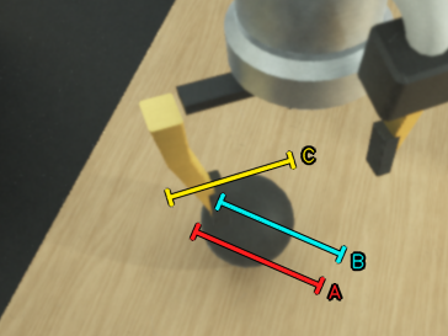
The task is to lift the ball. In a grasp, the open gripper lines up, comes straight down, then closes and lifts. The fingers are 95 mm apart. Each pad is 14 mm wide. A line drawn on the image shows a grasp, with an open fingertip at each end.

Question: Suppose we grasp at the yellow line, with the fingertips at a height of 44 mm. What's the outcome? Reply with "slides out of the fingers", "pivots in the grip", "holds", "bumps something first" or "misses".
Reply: slides out of the fingers
